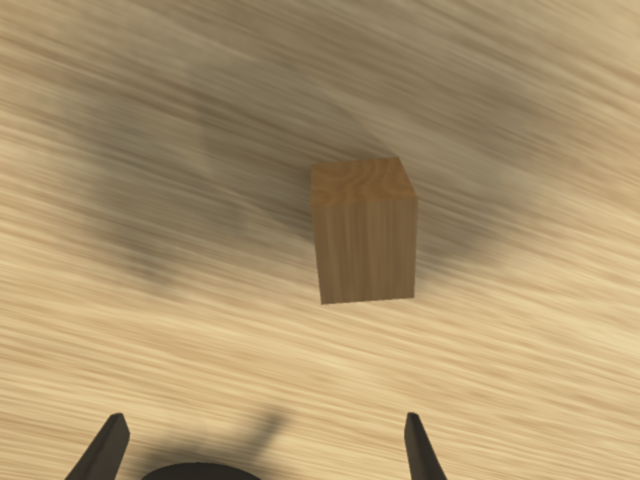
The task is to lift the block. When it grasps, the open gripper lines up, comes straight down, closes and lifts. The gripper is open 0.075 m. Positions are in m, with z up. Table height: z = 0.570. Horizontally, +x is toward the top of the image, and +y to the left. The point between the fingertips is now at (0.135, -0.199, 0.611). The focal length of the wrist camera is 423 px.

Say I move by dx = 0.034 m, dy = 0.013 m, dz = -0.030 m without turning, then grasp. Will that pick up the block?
No.

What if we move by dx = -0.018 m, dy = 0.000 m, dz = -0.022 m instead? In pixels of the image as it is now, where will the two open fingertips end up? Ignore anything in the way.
(165, 397) and (387, 397)

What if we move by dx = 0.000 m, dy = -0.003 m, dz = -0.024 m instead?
(164, 356) and (401, 356)

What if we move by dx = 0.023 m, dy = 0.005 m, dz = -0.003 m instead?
(85, 355) and (391, 355)

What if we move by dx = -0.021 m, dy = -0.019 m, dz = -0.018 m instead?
(219, 413) and (444, 412)

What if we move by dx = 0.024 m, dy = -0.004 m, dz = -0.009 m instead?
(133, 332) and (424, 332)

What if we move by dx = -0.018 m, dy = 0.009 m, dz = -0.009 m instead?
(121, 434) and (363, 434)
